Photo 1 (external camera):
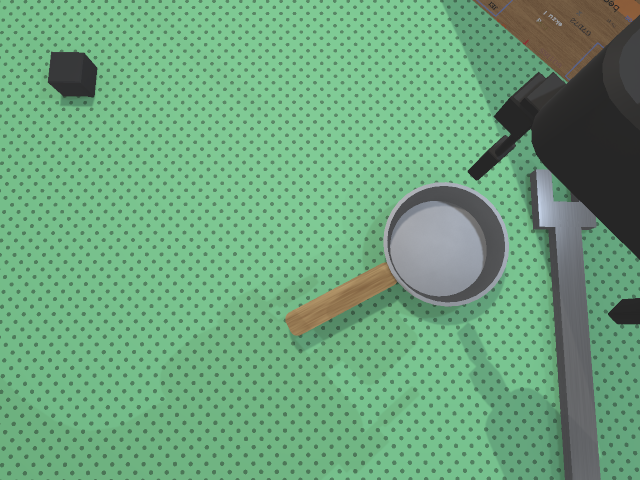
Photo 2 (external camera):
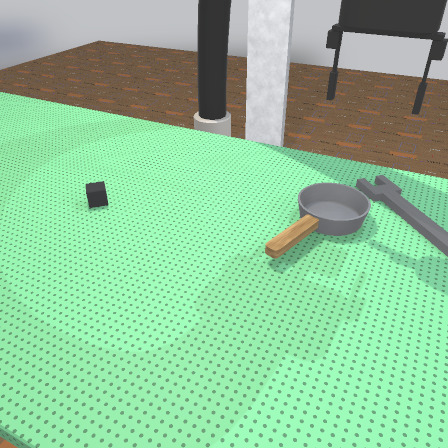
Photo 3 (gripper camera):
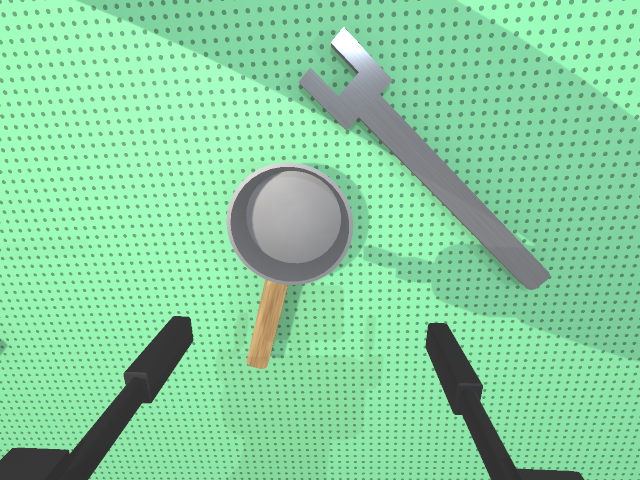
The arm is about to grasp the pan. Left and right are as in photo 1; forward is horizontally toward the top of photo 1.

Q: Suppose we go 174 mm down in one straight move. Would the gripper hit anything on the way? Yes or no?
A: No
